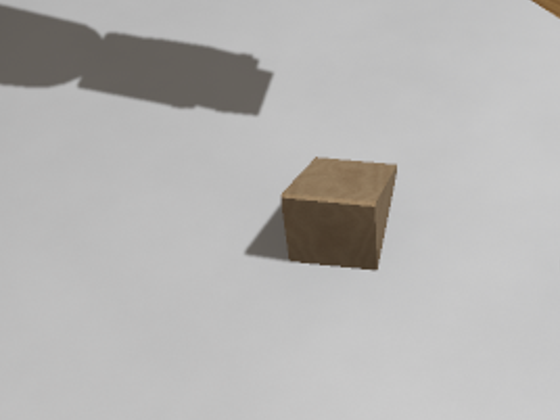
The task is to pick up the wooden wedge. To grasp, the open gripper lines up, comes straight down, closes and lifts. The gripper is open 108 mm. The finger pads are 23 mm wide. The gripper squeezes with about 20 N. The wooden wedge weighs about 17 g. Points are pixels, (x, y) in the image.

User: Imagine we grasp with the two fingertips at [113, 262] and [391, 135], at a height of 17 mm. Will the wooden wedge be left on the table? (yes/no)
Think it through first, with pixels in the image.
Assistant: Way in: clear.
The fingers overlap it by 11 mm from their tips.
They meet a corner or a slope.
That's too steep for friction to hold.
Answer: yes
